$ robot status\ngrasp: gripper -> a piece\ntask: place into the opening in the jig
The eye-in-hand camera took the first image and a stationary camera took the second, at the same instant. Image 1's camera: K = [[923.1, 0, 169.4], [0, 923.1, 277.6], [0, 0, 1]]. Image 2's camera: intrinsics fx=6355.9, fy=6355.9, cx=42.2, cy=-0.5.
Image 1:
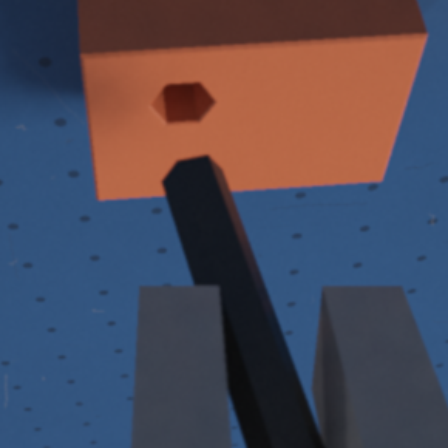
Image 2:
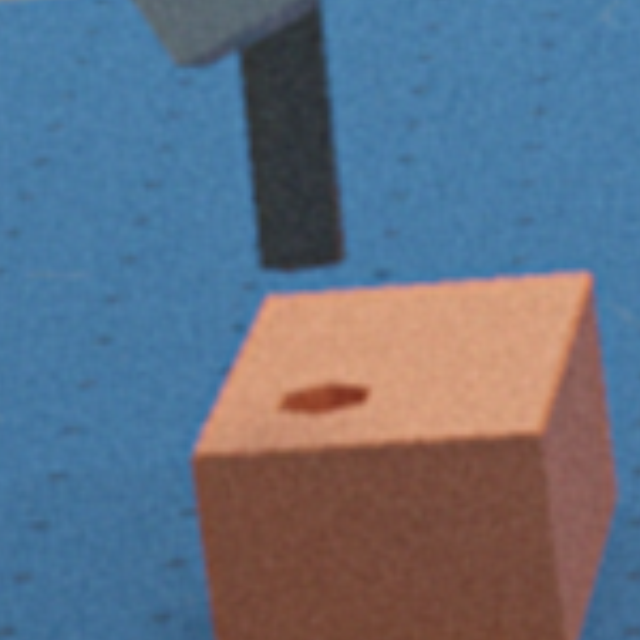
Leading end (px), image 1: (191,173)
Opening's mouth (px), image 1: (182,104)
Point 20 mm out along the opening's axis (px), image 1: (198,230)
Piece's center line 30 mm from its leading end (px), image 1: (265,389)
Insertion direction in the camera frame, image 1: [-0.08, -0.84, 0.53]
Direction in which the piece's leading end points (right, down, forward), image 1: [-0.25, -0.82, 0.51]
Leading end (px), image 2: (303,266)
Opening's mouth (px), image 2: (323,398)
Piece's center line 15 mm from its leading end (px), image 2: (285,87)
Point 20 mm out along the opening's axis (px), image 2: (293,169)
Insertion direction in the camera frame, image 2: [0.13, 0.96, 0.24]
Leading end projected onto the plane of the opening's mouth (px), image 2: (320,398)
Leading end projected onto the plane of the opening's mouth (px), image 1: (182,103)

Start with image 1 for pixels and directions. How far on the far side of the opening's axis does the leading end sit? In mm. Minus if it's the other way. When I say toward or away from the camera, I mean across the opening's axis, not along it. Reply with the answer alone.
0

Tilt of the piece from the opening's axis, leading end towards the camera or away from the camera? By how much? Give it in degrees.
Towards, 1.0°

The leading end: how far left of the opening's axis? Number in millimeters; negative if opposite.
0

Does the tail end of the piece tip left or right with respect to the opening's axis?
Right

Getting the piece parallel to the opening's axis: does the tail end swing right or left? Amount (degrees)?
Left, 9.6°

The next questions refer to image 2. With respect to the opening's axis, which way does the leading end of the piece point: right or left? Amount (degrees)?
Left, 1.7°
